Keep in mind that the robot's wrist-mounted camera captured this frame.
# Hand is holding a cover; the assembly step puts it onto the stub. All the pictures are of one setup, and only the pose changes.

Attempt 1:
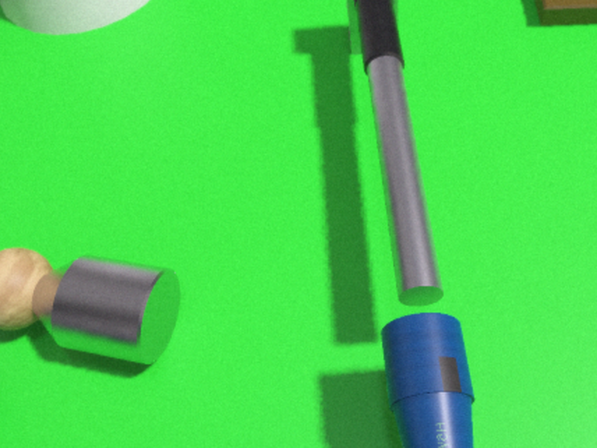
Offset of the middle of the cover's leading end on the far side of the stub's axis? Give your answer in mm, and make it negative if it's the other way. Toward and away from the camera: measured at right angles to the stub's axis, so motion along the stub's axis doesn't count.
1.0
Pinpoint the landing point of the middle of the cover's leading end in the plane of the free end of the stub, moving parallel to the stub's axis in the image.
[416, 299]

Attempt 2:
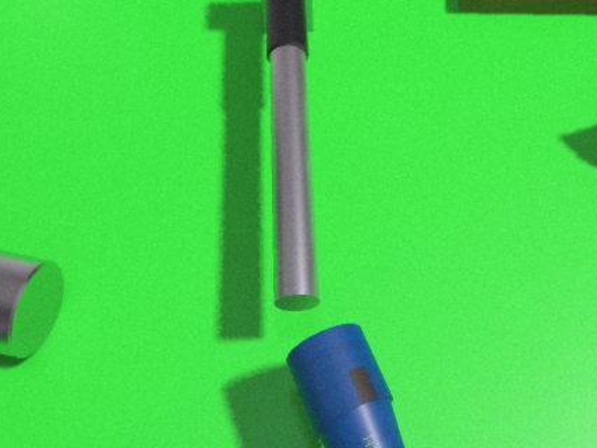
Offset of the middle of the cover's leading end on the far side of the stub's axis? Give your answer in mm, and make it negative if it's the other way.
-0.4
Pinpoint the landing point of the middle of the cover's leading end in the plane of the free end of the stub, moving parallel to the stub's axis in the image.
[320, 300]

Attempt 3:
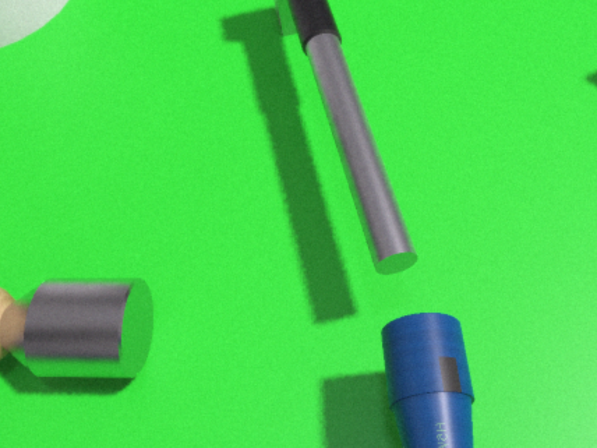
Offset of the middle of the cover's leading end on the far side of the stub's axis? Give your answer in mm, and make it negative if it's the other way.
2.0
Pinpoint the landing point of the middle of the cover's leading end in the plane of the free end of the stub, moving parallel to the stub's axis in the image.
[399, 267]

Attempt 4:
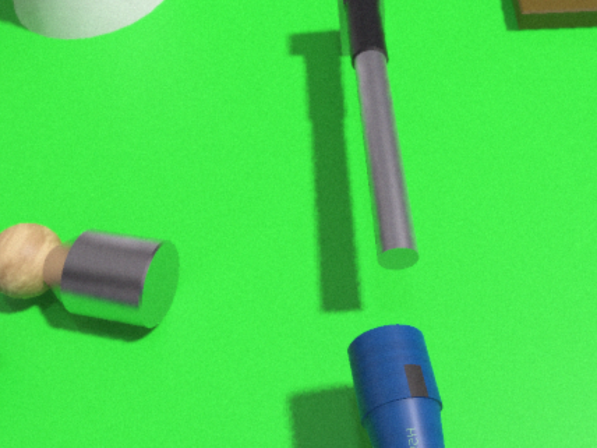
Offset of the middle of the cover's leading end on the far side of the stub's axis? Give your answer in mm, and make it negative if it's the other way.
0.0
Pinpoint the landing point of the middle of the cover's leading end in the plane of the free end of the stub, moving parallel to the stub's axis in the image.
[375, 261]

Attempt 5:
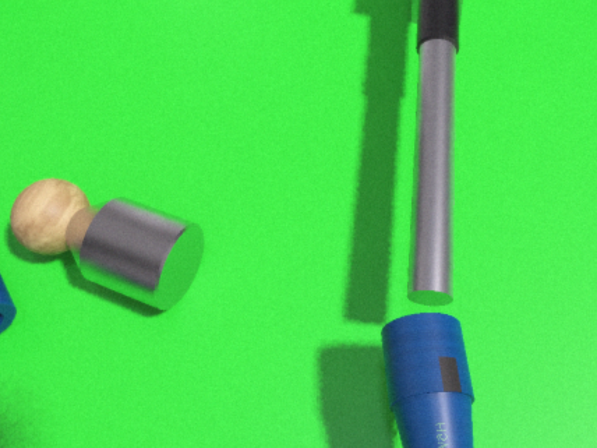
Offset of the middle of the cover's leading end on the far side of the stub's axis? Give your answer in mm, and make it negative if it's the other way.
0.1
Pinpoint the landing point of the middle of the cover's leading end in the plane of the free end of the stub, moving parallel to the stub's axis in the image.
[421, 297]

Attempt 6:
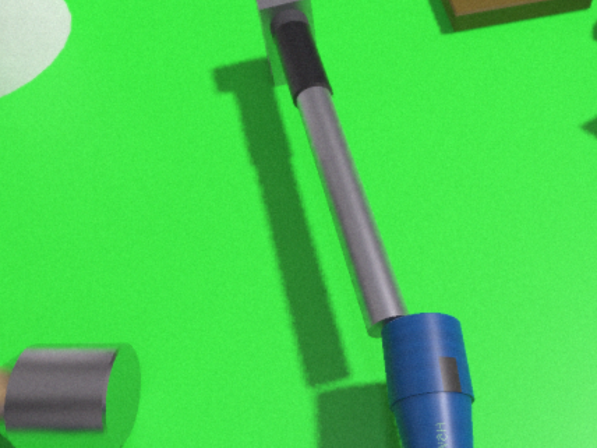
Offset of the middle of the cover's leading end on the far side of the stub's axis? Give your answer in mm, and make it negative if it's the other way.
-0.4
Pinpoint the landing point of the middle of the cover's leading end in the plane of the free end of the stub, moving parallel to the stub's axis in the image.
[416, 316]

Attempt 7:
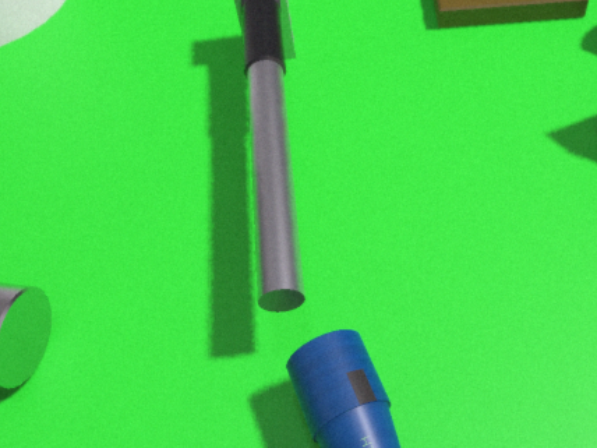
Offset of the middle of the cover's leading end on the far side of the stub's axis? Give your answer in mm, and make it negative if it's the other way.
7.2
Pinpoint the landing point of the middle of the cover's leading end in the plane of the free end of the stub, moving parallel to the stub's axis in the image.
[319, 316]

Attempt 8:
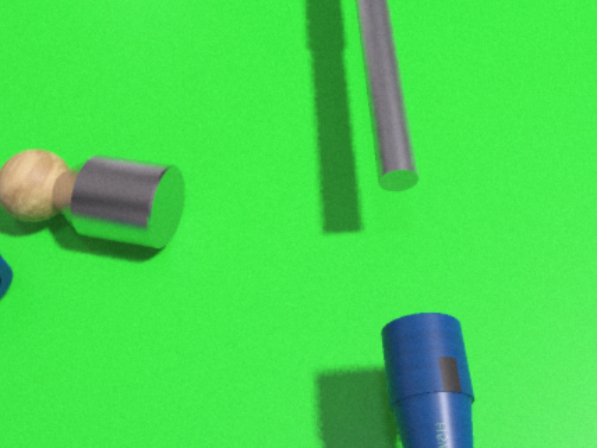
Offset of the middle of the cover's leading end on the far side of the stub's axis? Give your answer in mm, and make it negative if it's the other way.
0.0
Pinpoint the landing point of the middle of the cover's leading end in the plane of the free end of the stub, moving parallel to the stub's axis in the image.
[398, 180]
